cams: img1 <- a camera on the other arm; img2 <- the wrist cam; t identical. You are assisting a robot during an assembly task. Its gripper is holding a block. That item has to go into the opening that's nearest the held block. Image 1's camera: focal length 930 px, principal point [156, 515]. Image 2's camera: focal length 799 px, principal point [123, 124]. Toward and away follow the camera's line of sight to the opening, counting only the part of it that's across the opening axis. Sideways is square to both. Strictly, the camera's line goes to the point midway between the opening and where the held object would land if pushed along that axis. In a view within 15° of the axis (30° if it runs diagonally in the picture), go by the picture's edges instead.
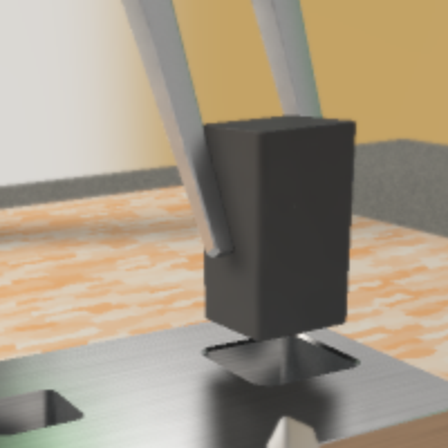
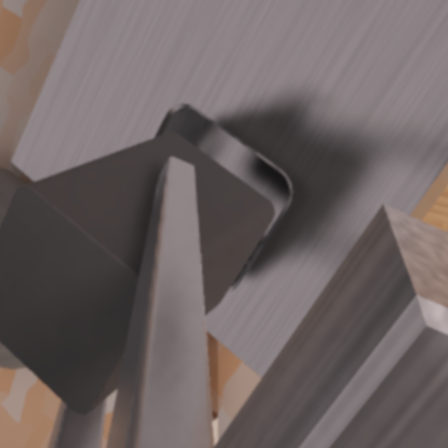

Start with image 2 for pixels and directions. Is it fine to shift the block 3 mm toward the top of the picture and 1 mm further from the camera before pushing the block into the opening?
Yes. It's already straight, so go ahead.
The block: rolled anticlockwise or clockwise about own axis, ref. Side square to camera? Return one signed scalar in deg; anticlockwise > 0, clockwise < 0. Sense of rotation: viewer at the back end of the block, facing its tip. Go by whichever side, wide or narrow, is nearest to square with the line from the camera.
26
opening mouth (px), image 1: [279, 356]
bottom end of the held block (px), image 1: [274, 320]
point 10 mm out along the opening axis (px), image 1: [281, 316]
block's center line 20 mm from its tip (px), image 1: [275, 234]
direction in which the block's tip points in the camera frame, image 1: [0.05, 0.88, 0.47]
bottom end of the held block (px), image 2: [192, 219]
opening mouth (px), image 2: [201, 199]
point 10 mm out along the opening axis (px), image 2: [176, 211]
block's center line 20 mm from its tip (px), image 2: [137, 251]
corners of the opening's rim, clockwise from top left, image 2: [178, 99], [296, 185], [225, 298], [120, 210]
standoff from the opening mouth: 8 mm
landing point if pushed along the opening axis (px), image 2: [212, 208]
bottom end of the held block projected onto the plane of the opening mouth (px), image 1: [272, 353]
